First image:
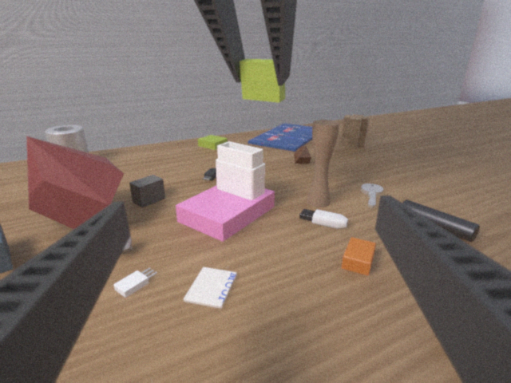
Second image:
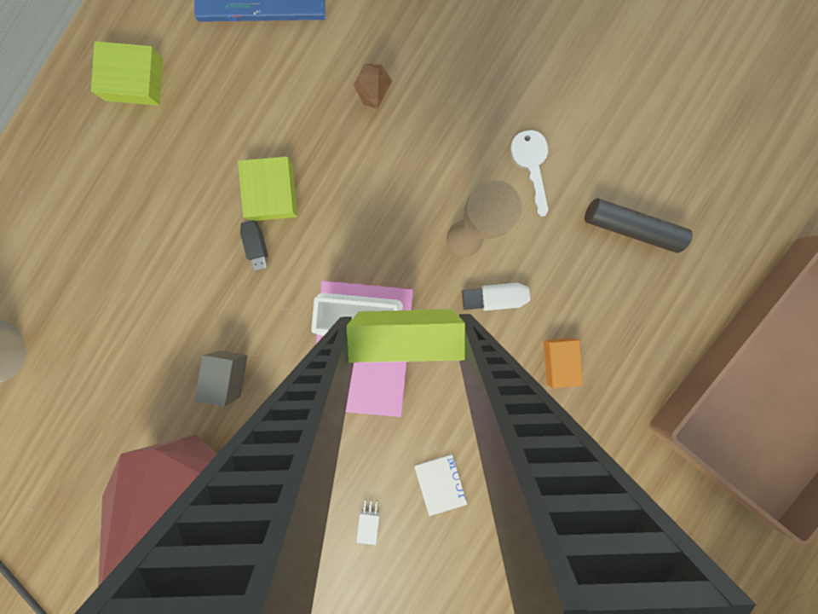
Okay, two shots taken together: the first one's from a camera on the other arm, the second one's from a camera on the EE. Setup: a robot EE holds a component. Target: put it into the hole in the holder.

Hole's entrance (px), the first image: [239, 147]
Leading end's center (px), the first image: [263, 99]
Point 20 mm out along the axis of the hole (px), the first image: [239, 124]
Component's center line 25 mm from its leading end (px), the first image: [262, 65]
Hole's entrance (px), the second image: [354, 318]
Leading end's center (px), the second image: [405, 324]
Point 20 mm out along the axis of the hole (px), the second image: [348, 320]
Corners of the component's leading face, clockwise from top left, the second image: [358, 311], [452, 308], [452, 338], [359, 340]
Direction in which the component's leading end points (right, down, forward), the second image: [-0.01, -0.13, 0.99]
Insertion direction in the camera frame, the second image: [-0.02, -0.01, 1.00]
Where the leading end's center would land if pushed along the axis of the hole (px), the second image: [405, 319]
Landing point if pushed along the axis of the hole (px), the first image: [262, 151]

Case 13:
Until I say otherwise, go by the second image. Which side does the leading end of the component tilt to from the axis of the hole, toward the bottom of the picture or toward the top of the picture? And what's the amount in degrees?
Up, 7°

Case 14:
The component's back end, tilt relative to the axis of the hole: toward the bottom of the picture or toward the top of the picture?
Down

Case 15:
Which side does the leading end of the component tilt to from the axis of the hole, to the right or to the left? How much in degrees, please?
0°

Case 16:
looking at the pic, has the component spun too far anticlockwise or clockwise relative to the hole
anticlockwise

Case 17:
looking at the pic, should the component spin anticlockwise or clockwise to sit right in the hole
clockwise

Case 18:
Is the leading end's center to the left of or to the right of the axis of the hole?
Right

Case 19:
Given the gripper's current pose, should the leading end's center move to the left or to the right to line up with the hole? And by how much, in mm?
Left, 23.3 mm

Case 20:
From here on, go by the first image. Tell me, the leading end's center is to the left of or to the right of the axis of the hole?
Right

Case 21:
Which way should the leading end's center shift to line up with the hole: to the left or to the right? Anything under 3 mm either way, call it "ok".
Left

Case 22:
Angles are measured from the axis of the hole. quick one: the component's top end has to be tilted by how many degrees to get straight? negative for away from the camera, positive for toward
-6°
